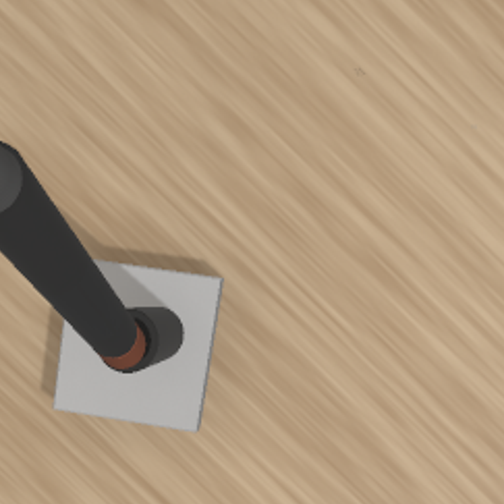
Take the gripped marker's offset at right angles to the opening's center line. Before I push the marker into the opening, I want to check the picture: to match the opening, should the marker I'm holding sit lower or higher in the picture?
higher
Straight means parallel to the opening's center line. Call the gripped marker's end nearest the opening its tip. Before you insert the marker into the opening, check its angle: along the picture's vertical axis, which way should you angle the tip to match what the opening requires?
Up
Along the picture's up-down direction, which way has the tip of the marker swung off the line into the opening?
Downward
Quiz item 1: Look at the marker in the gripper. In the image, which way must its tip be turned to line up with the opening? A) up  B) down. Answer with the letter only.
A
